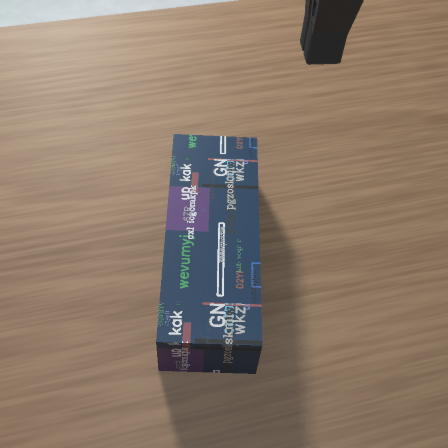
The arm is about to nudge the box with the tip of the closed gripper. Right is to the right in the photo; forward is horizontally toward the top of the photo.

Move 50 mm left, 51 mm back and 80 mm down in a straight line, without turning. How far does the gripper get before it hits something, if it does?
All the way
